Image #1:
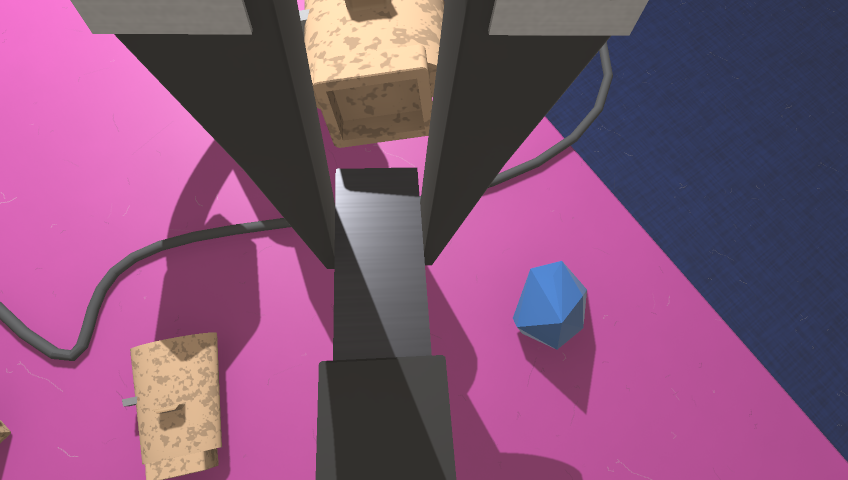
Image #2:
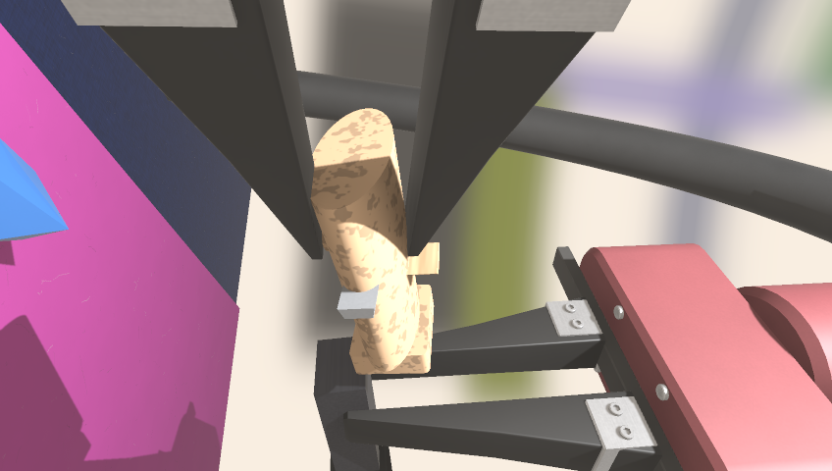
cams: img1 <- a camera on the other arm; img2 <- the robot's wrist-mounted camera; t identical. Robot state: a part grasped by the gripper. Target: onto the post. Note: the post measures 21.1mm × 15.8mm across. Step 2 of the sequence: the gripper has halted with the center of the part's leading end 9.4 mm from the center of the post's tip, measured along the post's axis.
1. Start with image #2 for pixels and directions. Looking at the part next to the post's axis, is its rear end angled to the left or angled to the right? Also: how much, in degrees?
Left, 5°

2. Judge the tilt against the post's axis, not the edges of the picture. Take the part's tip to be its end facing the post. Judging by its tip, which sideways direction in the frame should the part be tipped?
Left

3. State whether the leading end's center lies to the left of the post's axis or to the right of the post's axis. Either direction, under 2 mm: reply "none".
Right

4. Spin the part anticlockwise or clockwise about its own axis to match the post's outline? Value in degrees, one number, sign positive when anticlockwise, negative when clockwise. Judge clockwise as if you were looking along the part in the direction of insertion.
10

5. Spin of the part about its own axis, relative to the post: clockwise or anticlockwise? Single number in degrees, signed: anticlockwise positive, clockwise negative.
-10

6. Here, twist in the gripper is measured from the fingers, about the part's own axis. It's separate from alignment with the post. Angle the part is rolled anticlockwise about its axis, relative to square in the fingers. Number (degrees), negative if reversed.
-10
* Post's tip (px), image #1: [377, 185]
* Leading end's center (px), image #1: [377, 111]
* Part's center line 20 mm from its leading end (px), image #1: [376, 60]
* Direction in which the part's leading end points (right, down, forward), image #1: [0.07, 0.83, -0.55]
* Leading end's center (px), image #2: [396, 336]
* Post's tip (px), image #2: [340, 363]
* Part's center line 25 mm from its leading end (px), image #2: [382, 279]
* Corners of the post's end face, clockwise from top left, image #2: [317, 340], [364, 335], [365, 389], [313, 394]
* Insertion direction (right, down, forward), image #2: [0.04, 0.78, 0.63]
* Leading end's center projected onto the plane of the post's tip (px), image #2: [398, 355]
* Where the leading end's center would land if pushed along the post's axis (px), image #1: [378, 140]
